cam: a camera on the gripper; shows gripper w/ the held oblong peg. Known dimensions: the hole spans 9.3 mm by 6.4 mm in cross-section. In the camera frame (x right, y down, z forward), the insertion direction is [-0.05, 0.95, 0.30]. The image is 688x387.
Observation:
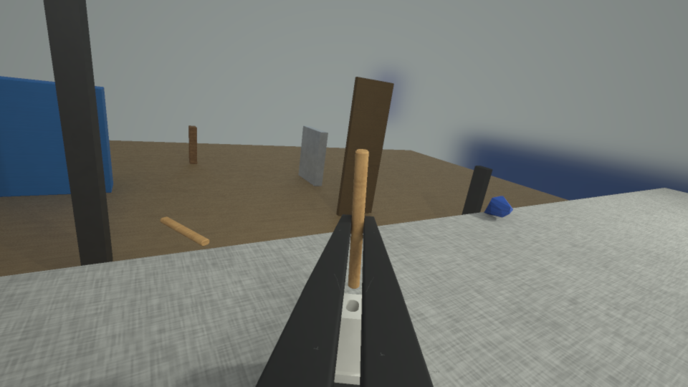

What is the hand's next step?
It's lined up and straight, so guide it straight in.
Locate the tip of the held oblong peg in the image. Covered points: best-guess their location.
(353, 284)
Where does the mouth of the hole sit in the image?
(352, 305)
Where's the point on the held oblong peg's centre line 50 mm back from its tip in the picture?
(360, 184)
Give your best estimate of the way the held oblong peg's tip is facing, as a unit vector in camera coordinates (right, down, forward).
[-0.04, 0.95, 0.31]
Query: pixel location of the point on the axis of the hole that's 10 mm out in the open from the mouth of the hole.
(353, 288)
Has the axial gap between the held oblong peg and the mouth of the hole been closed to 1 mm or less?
no
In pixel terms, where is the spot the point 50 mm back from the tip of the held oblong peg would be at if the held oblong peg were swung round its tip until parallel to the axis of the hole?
(360, 184)
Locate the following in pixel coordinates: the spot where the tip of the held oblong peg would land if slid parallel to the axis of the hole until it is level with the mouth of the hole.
(352, 305)
